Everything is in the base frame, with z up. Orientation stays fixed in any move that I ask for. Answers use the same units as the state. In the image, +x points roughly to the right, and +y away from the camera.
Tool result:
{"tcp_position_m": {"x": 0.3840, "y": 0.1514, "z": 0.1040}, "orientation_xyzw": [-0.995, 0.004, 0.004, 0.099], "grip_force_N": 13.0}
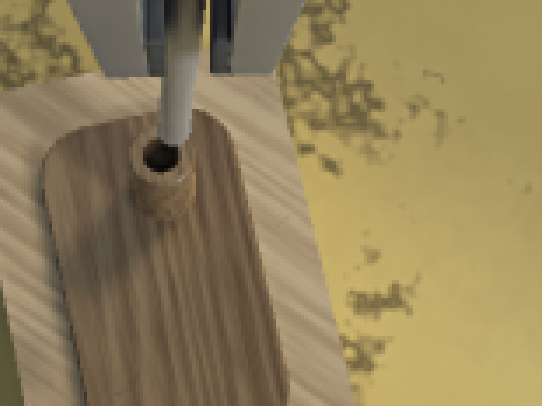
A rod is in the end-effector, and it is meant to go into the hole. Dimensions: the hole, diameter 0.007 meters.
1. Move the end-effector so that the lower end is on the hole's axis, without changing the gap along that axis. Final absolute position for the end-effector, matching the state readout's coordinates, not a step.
{"x": 0.3813, "y": 0.1528, "z": 0.1040}
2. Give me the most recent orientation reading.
[-0.995, 0.004, 0.004, 0.099]
